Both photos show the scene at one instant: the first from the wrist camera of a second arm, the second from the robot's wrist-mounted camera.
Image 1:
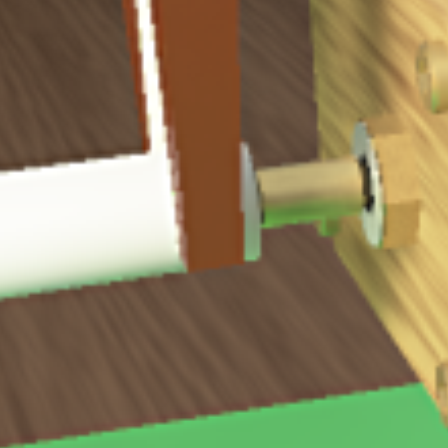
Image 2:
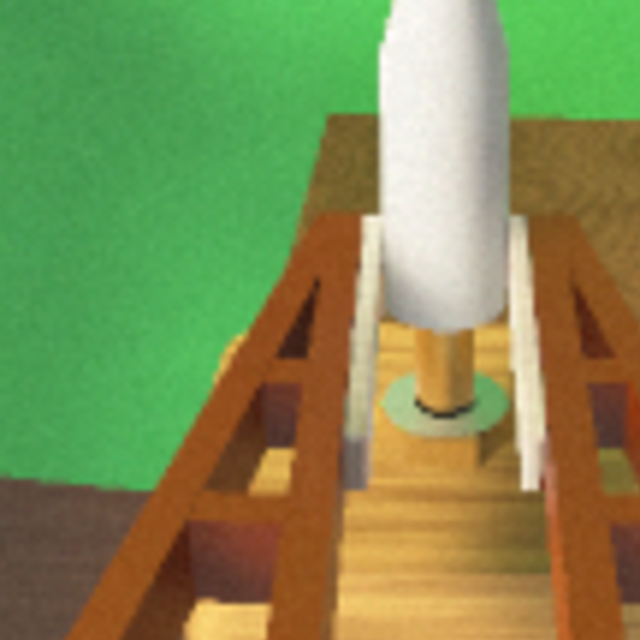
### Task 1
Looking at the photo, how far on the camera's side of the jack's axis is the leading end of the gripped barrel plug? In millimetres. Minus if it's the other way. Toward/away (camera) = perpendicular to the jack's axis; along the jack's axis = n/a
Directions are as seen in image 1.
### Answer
0.0
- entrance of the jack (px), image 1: (367, 184)
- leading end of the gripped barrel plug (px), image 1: (365, 183)
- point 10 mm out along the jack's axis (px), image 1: (261, 199)
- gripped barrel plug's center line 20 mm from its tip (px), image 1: (151, 214)
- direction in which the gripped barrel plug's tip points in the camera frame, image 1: [0.94, -0.11, 0.33]
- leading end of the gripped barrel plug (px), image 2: (445, 400)
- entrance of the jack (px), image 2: (445, 401)
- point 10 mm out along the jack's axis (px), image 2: (445, 309)
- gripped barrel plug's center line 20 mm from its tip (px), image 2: (445, 210)
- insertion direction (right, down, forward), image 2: [0.00, 0.93, 0.37]
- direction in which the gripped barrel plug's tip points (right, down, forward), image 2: [0.00, 0.93, 0.37]
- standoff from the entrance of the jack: 0.2 mm
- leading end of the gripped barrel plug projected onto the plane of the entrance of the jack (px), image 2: (445, 401)
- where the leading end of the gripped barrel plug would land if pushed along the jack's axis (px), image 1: (366, 183)
